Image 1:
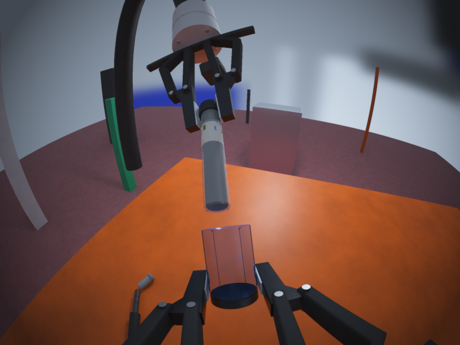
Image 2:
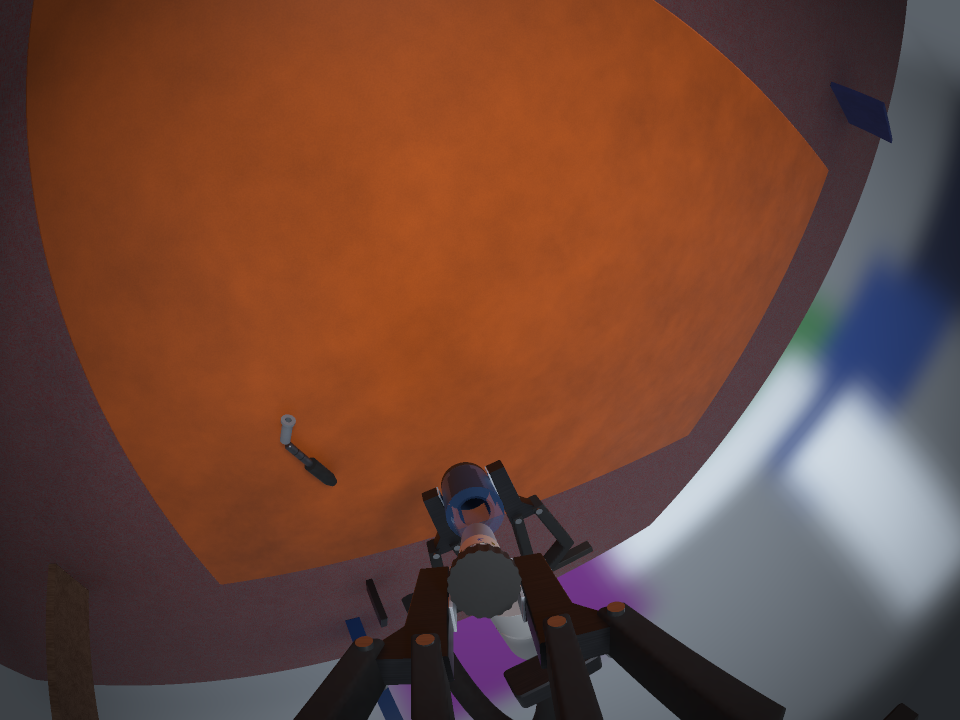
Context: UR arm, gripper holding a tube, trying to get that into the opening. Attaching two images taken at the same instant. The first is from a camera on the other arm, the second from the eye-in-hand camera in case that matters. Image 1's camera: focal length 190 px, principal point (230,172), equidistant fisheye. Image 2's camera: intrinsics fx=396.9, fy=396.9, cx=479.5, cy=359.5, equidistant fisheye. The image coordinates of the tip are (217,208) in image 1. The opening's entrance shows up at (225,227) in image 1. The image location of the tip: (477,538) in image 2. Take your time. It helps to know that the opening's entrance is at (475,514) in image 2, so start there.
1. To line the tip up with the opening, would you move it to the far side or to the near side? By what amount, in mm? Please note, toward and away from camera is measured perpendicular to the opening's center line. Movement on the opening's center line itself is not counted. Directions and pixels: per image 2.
8.1 mm to the near side
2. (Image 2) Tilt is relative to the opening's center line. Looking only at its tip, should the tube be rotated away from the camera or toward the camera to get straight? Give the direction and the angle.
Toward the camera, 19°
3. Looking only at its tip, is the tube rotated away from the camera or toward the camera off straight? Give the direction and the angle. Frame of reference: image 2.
Away from the camera, 19°
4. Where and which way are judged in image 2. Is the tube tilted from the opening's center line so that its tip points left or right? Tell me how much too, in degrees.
1 degree right
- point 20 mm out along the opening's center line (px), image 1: (222,197)
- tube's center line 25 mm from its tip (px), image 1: (214,174)
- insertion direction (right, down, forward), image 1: [0.12, 0.97, -0.23]
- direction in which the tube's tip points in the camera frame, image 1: [0.11, 0.84, -0.54]
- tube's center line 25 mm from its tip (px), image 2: (478,545)
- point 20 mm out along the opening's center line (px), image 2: (481,529)
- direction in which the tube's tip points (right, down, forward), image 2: [-0.02, 0.30, 0.95]
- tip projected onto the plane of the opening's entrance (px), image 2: (474,528)
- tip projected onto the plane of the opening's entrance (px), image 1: (219,228)
